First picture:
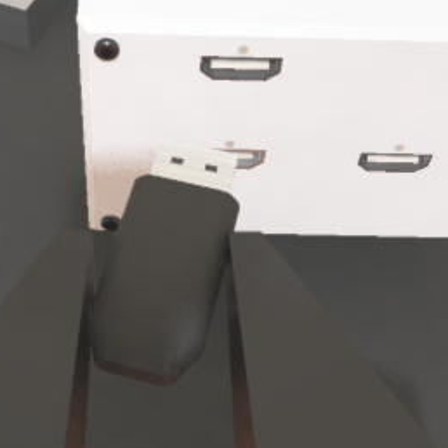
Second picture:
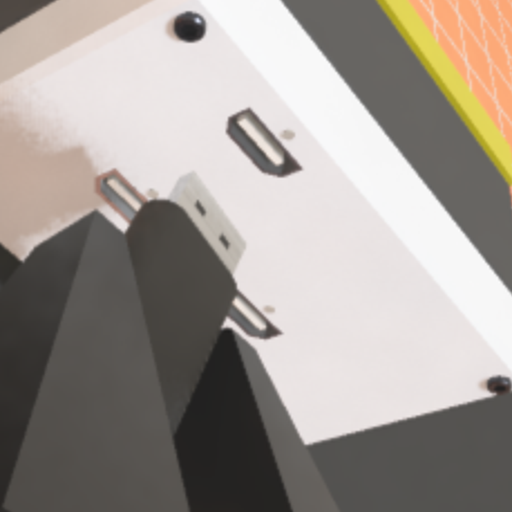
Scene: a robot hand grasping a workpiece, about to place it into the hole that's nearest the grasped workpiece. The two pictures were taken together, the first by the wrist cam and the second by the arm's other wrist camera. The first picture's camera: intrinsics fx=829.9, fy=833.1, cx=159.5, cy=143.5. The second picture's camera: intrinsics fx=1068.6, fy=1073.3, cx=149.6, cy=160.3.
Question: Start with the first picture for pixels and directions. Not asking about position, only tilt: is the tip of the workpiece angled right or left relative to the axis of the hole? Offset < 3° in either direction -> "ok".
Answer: right
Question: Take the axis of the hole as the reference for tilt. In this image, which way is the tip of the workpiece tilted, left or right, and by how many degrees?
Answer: Right, 16 degrees
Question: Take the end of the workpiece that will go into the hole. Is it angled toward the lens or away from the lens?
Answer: Toward the lens
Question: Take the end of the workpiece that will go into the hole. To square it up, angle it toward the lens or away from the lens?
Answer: Away from the lens
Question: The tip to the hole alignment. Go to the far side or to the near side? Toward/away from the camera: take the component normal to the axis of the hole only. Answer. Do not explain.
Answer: near side
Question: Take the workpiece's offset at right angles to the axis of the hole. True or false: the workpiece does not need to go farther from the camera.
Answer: True
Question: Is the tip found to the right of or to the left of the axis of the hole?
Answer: left
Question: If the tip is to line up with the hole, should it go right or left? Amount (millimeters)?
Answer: 8.5 mm right
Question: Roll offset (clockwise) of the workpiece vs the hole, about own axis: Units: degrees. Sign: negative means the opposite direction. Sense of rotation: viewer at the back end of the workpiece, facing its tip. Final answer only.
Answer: -2
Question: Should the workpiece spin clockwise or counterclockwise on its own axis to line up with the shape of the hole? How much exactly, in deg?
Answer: 2° clockwise
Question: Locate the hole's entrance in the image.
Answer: [240, 68]
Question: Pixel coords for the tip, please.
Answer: [199, 152]
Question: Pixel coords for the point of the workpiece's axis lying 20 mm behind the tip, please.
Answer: [171, 247]
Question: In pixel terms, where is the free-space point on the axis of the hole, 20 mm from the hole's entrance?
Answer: [246, 146]
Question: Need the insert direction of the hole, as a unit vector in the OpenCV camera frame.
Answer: [0.00, -0.75, 0.66]
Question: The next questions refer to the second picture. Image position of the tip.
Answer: [209, 211]
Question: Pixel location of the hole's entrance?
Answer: [260, 146]
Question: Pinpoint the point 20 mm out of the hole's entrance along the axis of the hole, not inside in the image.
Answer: [253, 240]
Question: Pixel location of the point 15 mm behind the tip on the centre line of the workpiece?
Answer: [174, 277]
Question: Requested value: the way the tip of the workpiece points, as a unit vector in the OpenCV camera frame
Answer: [0.35, -0.56, 0.75]
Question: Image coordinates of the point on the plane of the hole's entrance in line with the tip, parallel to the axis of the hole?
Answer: [220, 118]
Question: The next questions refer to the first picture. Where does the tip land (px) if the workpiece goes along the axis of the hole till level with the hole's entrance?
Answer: [197, 75]
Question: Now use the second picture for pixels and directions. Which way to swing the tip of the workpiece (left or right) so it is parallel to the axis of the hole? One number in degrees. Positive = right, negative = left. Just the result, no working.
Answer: -14
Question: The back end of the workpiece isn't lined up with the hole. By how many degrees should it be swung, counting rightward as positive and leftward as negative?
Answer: +14°
